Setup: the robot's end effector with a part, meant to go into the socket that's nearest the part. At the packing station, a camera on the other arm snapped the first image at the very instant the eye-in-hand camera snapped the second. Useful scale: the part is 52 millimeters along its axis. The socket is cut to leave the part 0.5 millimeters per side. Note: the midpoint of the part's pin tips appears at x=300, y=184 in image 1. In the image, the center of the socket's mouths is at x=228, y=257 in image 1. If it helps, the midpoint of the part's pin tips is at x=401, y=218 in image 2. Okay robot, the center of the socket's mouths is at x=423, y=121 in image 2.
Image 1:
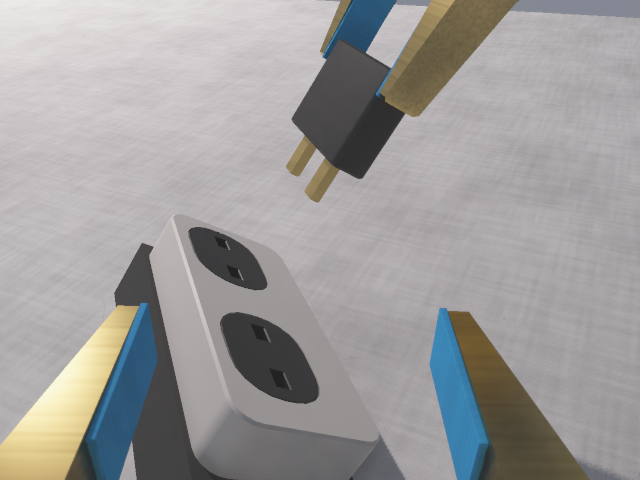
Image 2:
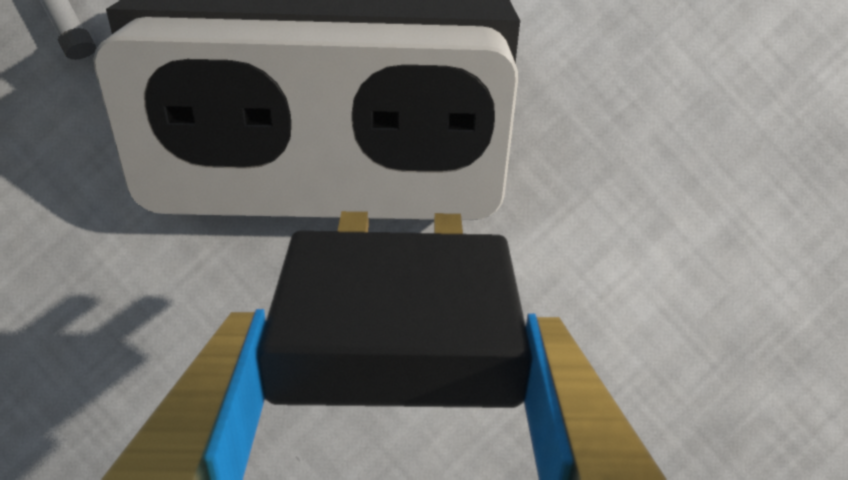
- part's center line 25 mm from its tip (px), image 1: x=336, y=127
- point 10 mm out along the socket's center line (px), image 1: x=240, y=237
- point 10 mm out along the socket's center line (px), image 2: x=423, y=136
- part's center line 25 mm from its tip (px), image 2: x=398, y=282
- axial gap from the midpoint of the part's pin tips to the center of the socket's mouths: 0.0409 m
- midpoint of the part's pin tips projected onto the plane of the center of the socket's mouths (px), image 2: x=404, y=144
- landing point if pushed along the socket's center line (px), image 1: x=247, y=270
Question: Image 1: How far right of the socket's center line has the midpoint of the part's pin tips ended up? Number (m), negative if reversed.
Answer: 0.0090
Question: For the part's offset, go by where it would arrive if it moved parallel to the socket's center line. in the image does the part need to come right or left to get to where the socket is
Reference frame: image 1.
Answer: left
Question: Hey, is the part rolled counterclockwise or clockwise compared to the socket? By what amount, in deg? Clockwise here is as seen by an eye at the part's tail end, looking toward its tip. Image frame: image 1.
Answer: 0 degrees
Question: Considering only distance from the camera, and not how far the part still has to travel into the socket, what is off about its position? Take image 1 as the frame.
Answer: It is too close to the camera
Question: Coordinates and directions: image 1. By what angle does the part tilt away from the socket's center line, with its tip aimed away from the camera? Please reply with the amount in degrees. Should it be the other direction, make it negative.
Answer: 0
